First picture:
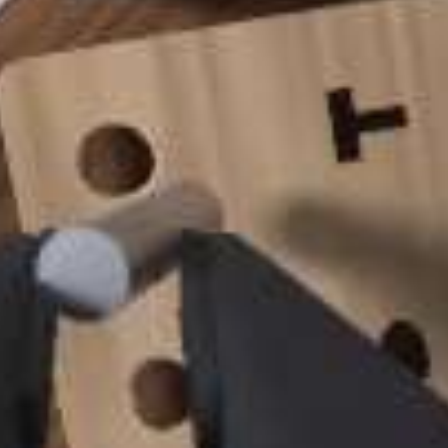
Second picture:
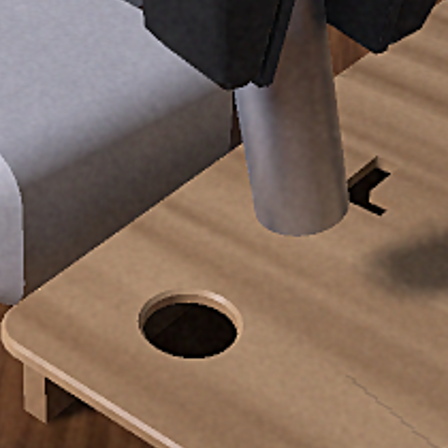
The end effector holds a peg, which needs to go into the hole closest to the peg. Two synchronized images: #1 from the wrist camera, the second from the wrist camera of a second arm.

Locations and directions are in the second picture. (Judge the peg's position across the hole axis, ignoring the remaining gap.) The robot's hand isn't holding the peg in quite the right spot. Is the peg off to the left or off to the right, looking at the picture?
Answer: It's off to the right.
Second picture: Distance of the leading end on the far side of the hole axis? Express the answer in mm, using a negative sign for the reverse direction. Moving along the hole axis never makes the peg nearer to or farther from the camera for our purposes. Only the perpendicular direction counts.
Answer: 4.5
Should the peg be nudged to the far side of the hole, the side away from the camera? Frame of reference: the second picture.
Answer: No
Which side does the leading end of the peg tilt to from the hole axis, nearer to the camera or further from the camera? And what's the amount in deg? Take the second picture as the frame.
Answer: further, 3°
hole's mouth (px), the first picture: [117, 161]
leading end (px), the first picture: [187, 218]
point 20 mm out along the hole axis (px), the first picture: [93, 199]
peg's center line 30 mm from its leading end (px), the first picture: [108, 261]
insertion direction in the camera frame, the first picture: [0.15, -0.22, 0.96]
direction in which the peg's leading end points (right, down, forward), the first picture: [0.31, -0.11, 0.94]
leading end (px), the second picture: [301, 205]
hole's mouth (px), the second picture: [190, 322]
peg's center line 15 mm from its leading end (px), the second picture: [282, 76]
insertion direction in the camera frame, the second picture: [0.00, 0.85, 0.52]
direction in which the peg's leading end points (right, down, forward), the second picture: [0.20, 0.82, 0.53]
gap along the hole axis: 12.1 mm
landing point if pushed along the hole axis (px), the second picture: [291, 302]
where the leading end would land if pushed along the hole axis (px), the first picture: [196, 194]
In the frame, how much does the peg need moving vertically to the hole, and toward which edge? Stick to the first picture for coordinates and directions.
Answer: 3.9 mm, toward the top edge
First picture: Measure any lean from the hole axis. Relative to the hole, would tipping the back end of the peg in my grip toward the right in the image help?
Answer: Yes
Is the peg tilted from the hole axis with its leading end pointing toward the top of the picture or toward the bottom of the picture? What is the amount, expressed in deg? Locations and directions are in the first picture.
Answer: down, 6°
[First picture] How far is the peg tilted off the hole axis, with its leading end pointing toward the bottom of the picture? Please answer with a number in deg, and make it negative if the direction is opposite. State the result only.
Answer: 6
